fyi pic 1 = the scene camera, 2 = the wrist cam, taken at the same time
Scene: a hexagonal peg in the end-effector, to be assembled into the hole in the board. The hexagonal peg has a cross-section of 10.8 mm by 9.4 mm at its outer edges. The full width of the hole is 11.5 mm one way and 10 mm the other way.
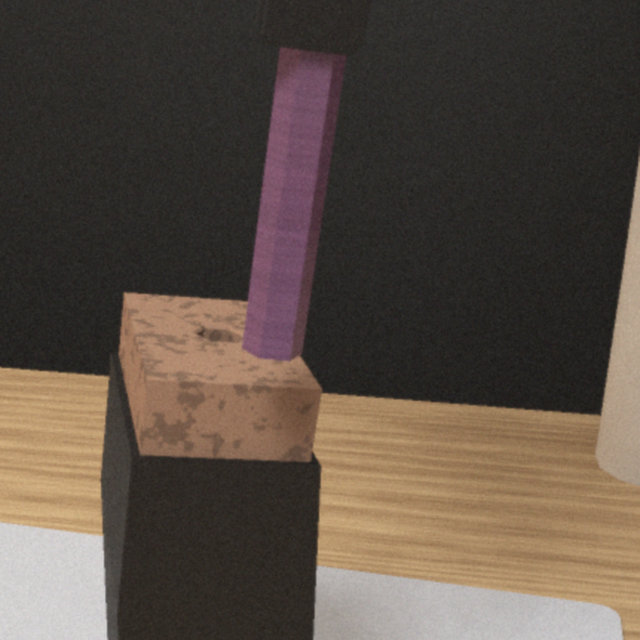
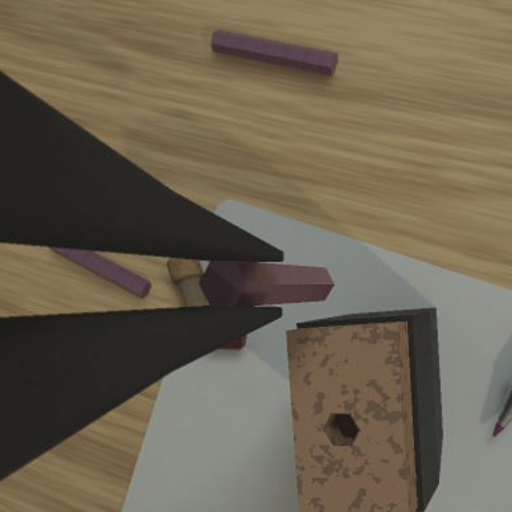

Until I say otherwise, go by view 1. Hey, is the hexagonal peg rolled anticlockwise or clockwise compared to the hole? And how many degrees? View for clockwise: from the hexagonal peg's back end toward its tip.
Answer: clockwise, 6°
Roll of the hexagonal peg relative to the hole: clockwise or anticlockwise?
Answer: clockwise
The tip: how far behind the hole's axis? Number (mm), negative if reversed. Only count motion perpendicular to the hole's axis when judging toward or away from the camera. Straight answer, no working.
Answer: -43.6
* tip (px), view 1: (271, 351)
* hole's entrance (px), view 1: (220, 334)
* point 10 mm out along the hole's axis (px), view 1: (225, 290)
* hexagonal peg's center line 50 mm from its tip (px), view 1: (312, 59)
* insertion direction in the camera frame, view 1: [-0.12, 0.92, 0.37]
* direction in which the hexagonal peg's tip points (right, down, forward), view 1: [-0.12, 0.92, 0.37]
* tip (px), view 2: (316, 284)
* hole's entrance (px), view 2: (340, 430)
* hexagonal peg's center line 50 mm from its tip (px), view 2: (248, 283)
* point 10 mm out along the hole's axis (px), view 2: (331, 436)
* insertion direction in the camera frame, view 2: [0.41, -0.11, 0.90]
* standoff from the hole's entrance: 11.5 mm
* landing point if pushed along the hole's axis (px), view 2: (327, 284)
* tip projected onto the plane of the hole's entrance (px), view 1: (263, 411)
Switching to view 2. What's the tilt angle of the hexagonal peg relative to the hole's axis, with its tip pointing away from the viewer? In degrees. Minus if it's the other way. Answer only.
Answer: 0
